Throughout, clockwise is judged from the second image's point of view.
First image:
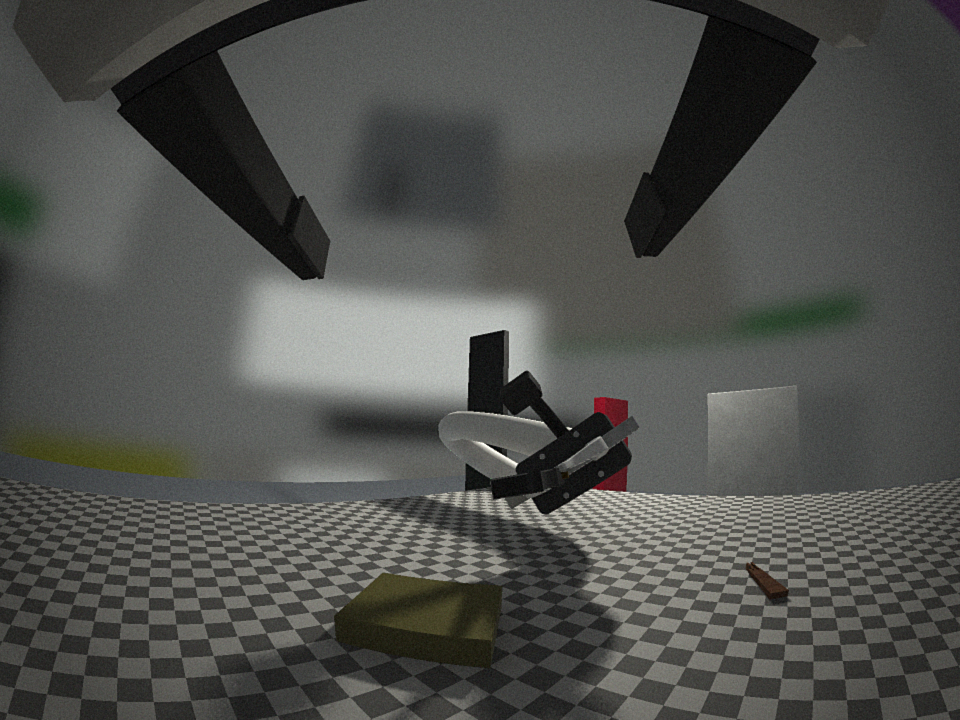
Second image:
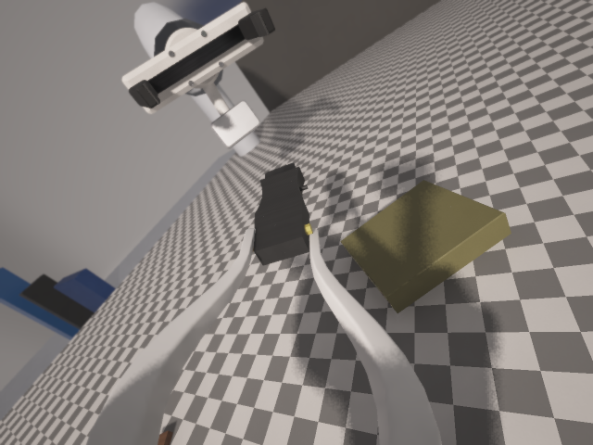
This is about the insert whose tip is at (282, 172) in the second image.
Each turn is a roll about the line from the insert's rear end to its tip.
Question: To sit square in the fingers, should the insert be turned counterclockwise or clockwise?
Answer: clockwise
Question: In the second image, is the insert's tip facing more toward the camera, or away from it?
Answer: away
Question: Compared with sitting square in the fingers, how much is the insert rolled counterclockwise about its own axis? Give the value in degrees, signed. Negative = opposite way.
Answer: +20.4
